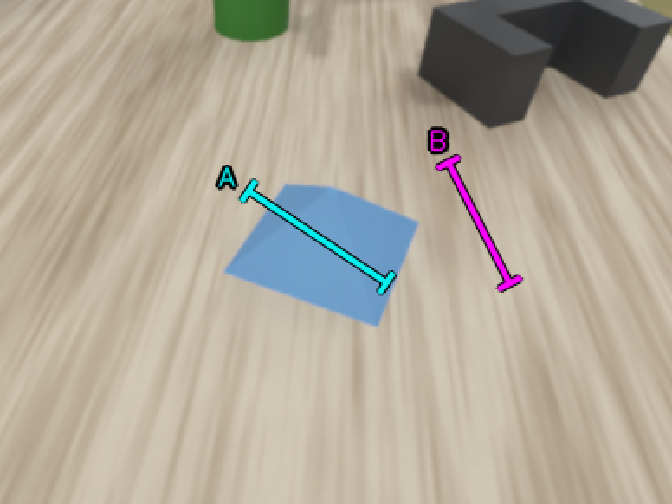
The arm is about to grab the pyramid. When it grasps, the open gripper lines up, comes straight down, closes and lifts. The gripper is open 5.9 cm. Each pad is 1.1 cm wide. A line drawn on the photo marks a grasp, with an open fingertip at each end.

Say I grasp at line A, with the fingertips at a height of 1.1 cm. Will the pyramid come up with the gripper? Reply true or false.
false
